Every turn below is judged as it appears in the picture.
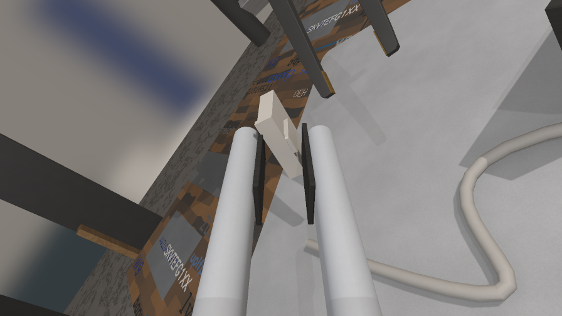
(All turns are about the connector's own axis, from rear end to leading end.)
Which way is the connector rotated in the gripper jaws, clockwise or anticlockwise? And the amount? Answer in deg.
27.2° anticlockwise
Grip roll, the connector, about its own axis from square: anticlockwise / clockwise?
Anticlockwise
